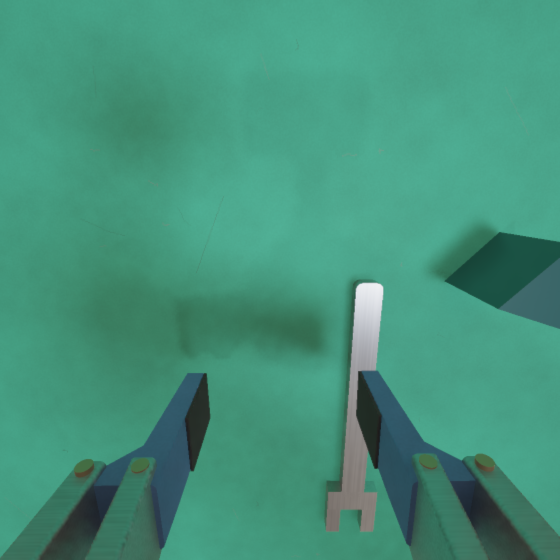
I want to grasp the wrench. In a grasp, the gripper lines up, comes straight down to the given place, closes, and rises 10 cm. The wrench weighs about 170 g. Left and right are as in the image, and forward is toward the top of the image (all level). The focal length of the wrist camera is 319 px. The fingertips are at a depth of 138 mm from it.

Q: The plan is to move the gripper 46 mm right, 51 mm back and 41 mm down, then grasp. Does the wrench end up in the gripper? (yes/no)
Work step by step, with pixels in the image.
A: Open fingertips: (305, 429) and (412, 427)
Their height above the table: 5 mm
Way in: clear.
The fingers overlap it by 3 mm from their tips.
Width at the pads: 13 mm
Once gripped, the pads press on it head-on.
Weight: about 170 g
Center of mass: (356, 428), 1 mm horizontally from the middle of where it's gripped
The pads can hold that.
Answer: yes
